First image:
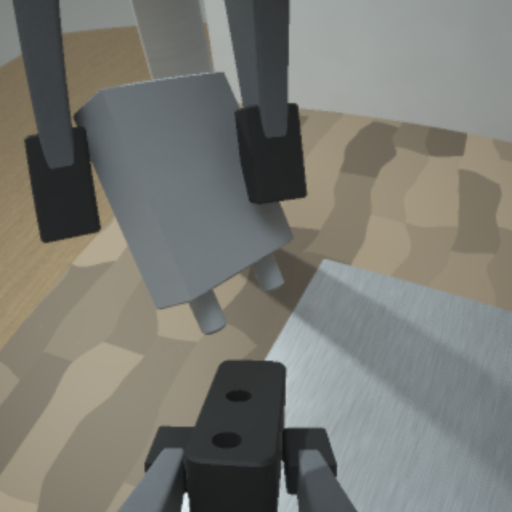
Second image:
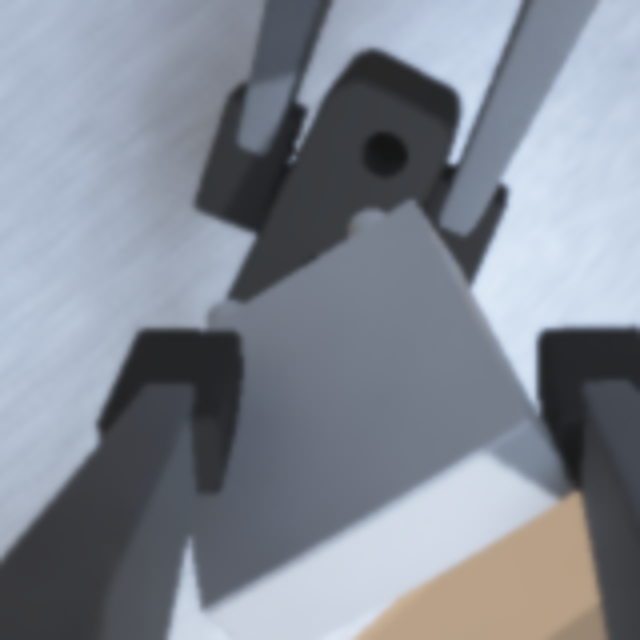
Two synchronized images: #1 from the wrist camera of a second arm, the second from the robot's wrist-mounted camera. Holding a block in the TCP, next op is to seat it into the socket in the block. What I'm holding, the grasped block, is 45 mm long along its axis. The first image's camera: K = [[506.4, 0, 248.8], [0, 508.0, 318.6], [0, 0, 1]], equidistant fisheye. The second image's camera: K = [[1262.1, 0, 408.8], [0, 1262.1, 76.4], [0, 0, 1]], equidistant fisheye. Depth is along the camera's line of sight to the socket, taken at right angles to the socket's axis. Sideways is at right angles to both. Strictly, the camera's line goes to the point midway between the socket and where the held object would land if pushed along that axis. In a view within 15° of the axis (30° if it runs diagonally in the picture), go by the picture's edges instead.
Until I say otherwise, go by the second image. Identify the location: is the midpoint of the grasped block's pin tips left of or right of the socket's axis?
Left
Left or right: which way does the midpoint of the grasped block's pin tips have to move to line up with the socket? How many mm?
Right, 3 mm
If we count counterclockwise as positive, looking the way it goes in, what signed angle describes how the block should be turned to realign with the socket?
32.8°
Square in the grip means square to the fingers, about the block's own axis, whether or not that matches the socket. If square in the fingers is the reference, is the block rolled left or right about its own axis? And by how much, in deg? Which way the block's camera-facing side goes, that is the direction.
Left, 29.5°
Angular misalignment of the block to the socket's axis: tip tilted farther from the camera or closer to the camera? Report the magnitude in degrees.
Closer, 1.9°
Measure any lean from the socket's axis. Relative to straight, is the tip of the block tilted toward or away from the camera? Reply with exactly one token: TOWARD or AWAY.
TOWARD
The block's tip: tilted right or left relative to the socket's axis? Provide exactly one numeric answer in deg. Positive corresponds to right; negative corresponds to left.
-22.8
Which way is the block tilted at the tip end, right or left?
Left
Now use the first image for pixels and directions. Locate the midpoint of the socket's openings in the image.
(233, 416)
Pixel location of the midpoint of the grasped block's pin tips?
(246, 308)
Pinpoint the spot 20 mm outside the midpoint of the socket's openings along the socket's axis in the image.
(231, 325)
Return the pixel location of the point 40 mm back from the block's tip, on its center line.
(163, 113)
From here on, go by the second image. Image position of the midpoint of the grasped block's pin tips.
(297, 271)
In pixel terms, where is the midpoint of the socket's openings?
(352, 217)
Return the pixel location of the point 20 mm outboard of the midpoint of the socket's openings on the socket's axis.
(327, 271)
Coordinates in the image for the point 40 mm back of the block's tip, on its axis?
(378, 513)
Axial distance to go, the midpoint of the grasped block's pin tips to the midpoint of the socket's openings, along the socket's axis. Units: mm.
24 mm
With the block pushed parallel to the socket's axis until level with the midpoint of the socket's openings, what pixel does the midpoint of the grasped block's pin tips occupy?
(331, 207)
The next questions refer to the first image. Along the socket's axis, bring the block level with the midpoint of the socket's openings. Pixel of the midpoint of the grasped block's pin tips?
(247, 416)
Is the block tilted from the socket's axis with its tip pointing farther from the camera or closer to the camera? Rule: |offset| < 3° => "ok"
Closer
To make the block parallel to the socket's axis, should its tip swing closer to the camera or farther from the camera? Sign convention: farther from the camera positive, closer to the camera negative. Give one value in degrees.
4.6
